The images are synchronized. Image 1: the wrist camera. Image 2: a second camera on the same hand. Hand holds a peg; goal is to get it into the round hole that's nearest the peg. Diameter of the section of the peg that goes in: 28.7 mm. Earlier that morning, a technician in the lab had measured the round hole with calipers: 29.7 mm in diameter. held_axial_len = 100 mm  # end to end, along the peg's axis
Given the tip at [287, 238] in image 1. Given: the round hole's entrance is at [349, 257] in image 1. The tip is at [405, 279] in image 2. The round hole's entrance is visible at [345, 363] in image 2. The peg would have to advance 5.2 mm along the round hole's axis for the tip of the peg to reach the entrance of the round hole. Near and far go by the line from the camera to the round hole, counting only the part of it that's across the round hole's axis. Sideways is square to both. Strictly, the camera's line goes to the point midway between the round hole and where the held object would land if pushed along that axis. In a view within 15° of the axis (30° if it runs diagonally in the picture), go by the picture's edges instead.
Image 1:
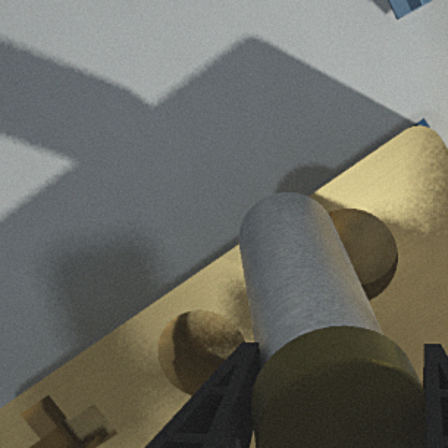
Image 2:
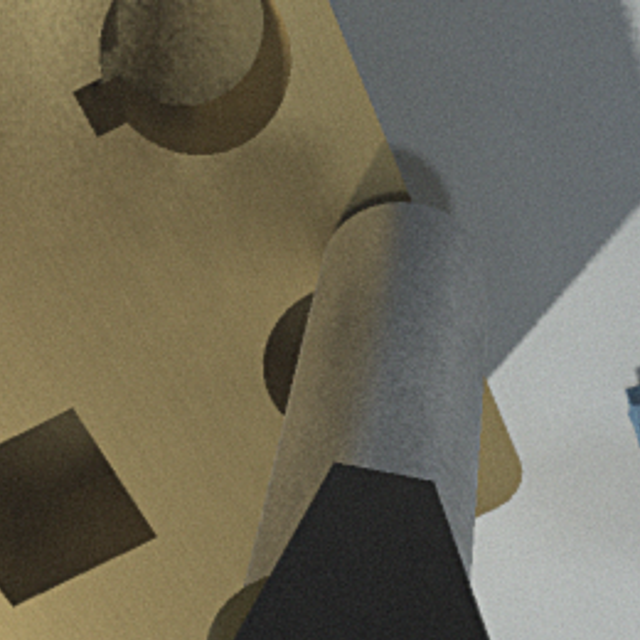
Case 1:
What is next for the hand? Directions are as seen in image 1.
Swing the peg's rear end 14° left and 15° toward the top of the picture, pivoting on its tip. Move the peg 18.2 mm right and 6.3 mm toward the bottom of the picture. Then slide it straight in.
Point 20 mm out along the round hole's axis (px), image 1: [344, 267]
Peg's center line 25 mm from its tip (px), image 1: [297, 273]
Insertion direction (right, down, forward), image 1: [0.03, -0.26, 0.97]
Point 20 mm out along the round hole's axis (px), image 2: [368, 412]
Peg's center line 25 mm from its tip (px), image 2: [392, 365]
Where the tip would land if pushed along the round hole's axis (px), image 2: [398, 269]
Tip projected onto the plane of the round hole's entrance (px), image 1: [289, 236]
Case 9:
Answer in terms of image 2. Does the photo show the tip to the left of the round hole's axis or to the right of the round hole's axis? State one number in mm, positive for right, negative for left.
+15.9
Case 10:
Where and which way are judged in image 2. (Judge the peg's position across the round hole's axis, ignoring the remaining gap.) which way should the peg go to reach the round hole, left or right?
left
